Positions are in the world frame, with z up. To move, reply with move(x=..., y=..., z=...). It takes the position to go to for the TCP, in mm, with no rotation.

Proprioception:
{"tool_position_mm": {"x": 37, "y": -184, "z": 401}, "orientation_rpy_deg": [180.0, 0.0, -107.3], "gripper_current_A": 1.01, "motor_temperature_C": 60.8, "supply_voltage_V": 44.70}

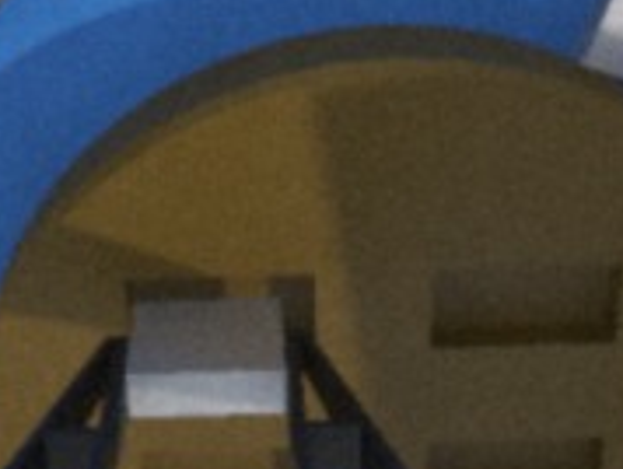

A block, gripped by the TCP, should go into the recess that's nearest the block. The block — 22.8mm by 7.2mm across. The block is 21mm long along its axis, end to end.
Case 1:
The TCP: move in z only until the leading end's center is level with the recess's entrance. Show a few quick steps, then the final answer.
Now at {"x": 37, "y": -184, "z": 401}
Move by {"x": 0, "y": 0, "z": -1}
x: 37 + 0 = 37
y: -184 + 0 = -184
z: 401 - 1 = 400
Final answer: move(x=37, y=-184, z=400)
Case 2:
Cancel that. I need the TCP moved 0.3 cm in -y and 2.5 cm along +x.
move(x=62, y=-187, z=401)
